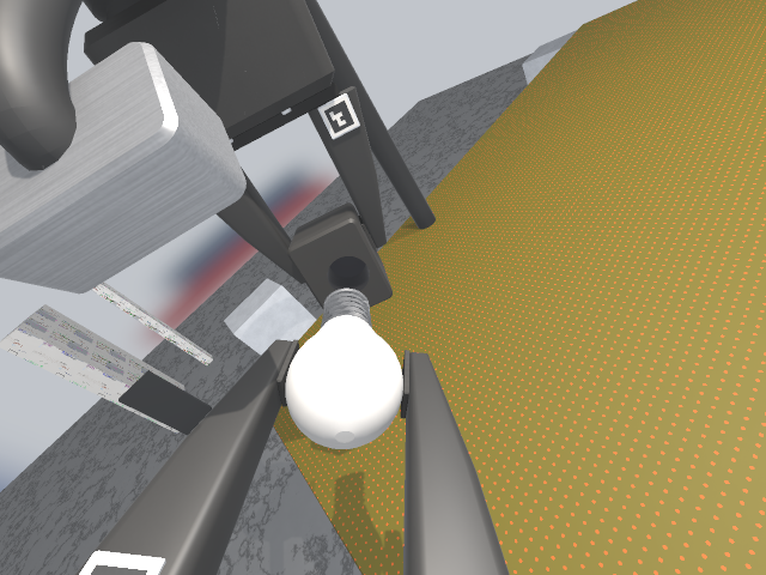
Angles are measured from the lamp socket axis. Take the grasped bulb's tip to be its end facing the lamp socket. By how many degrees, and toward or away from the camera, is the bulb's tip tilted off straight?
4 degrees, toward the camera.
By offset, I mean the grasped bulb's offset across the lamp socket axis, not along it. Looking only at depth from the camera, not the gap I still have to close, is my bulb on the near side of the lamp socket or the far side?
It's on the far side.
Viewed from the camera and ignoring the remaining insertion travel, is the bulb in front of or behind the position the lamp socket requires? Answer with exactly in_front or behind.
behind
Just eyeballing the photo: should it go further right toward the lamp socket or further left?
It should go further right.
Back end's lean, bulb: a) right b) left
b
